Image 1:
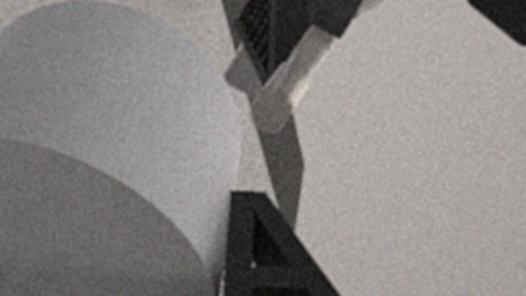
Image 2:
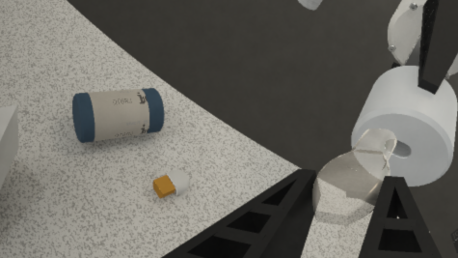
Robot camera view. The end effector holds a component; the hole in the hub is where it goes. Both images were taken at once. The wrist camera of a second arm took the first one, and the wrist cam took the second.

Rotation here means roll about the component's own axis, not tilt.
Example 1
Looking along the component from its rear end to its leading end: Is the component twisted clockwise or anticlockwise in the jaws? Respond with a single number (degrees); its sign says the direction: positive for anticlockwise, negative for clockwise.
-1
